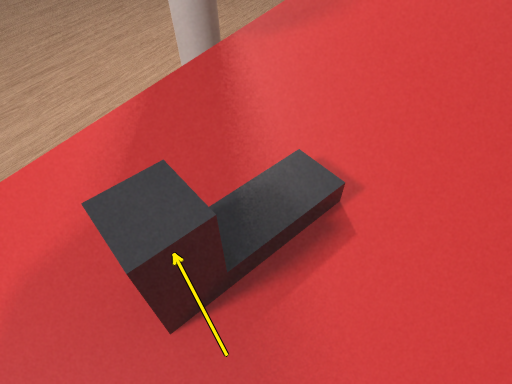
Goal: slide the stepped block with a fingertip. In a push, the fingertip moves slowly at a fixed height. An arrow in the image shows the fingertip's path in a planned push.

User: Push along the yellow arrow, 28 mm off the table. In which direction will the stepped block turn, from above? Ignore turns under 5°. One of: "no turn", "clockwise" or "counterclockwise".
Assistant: clockwise
